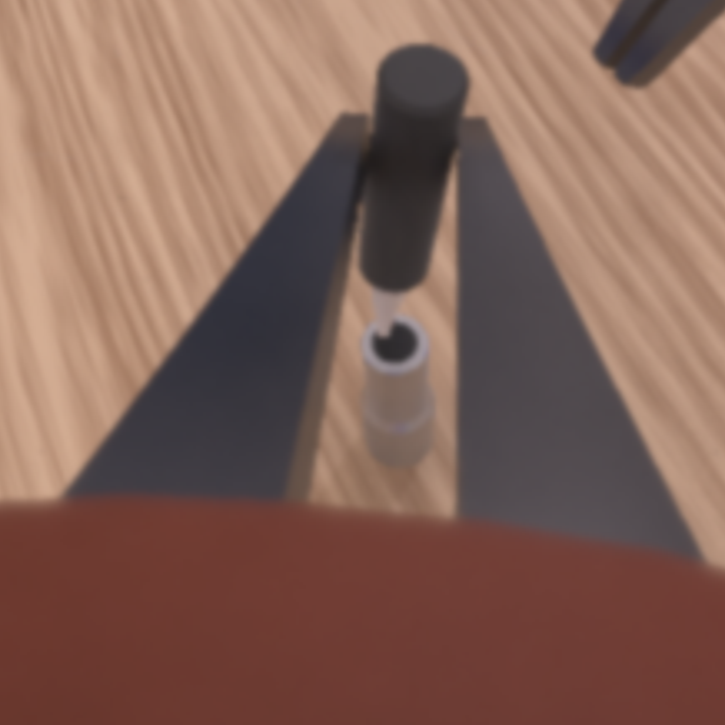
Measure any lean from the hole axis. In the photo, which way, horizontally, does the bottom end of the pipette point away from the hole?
Left

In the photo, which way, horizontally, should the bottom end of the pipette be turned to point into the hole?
Right

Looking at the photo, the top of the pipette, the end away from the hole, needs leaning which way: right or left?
left

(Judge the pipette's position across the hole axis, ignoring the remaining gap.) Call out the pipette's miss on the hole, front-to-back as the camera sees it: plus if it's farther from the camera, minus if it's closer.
-1.3 mm

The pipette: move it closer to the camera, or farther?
Farther

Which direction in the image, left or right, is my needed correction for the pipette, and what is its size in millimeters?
Right, 2.5 mm

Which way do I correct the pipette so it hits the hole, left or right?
right
